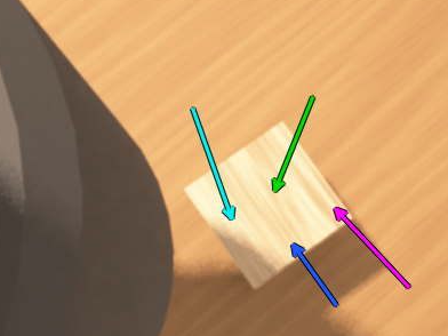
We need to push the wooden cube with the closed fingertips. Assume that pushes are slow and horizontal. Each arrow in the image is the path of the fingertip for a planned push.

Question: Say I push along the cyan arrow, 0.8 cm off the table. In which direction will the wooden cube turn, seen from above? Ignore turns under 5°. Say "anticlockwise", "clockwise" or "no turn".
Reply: anticlockwise
